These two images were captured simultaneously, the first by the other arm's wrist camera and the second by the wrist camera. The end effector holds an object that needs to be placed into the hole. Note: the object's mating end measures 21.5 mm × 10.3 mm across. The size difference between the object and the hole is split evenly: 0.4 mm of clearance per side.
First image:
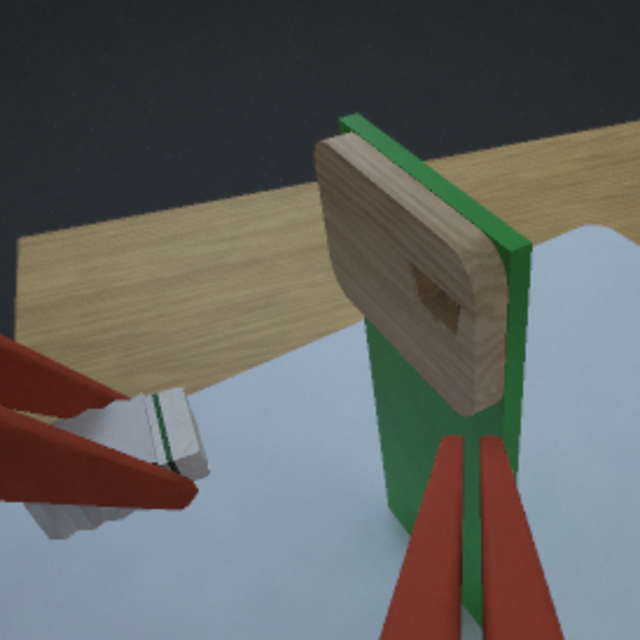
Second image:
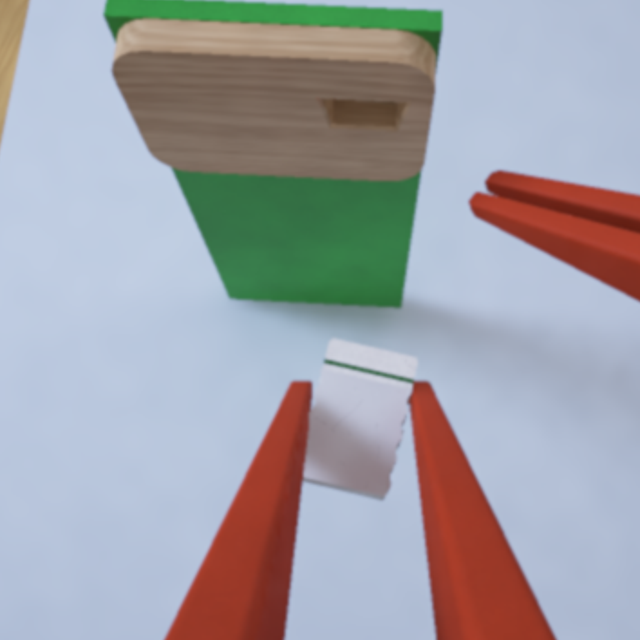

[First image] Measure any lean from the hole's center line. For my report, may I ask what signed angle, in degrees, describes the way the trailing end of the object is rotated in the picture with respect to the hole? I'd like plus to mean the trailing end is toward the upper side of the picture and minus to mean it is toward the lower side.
+5°

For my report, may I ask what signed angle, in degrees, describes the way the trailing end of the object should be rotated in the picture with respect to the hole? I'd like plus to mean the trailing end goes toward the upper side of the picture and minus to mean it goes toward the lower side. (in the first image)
-5°

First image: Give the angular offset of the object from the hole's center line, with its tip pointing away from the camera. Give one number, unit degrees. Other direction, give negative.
-9

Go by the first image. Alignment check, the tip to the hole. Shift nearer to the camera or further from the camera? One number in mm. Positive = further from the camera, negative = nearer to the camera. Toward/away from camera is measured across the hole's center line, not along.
2

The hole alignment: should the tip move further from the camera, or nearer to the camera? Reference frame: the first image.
Further
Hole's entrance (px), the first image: (434, 302)
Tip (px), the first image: (197, 433)
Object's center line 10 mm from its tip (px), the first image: (150, 448)
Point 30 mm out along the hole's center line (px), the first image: (328, 345)
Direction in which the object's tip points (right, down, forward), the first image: [0.91, -0.32, 0.26]
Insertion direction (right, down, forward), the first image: [0.82, -0.40, 0.40]
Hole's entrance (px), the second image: (363, 115)
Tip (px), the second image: (374, 353)
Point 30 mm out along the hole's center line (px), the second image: (357, 215)
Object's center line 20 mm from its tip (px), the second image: (354, 432)
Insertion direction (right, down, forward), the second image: [0.05, -0.95, 0.31]
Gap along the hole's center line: 65 mm
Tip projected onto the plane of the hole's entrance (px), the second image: (385, 124)
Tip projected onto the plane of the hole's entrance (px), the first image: (447, 325)

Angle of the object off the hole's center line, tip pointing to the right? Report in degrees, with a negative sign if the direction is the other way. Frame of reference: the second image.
10

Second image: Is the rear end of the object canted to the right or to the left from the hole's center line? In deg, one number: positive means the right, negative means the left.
-10

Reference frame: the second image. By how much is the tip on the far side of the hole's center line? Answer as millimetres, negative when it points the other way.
4
